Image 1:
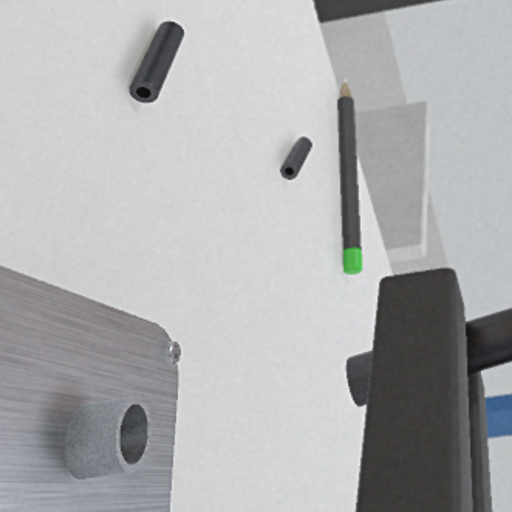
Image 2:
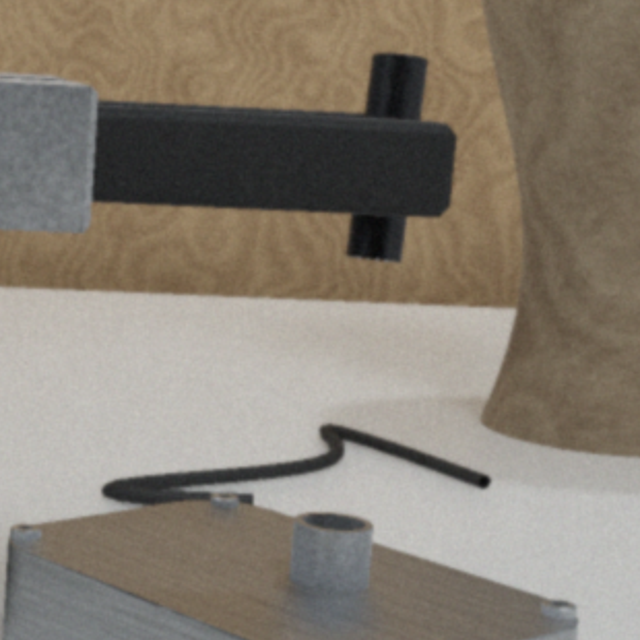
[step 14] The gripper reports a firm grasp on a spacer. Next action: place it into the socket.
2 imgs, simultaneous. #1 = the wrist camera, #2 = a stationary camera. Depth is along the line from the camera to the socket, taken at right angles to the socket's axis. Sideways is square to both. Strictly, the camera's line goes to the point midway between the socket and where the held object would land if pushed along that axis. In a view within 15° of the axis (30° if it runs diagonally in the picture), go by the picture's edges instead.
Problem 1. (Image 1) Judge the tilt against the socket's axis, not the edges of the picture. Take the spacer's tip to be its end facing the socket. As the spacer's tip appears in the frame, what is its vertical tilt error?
Tip tilted down

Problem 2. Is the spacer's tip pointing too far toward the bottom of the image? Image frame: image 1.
Yes

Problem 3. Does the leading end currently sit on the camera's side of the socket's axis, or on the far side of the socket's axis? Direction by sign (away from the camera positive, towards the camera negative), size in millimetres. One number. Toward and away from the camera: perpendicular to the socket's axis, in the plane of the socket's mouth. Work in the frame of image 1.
0.6

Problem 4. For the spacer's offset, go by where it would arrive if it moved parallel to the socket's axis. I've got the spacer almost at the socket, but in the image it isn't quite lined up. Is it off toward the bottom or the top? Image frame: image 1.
top

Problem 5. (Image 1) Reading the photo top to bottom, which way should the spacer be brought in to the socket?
Toward the bottom
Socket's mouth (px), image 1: (134, 433)
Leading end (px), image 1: (354, 381)
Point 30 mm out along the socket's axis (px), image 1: (296, 411)
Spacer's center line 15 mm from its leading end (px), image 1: (435, 357)
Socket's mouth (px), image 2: (333, 521)
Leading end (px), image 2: (373, 259)
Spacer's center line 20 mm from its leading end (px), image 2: (390, 127)
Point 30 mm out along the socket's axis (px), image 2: (351, 329)
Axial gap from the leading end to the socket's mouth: 40.5 mm
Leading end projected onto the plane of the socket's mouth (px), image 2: (349, 519)
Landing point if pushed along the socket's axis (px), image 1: (136, 412)

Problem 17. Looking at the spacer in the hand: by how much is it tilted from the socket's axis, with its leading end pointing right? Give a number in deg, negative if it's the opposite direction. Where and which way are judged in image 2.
-2

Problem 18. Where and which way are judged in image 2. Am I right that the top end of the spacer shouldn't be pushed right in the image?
Yes

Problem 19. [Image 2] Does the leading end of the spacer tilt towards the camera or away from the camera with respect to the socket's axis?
Towards
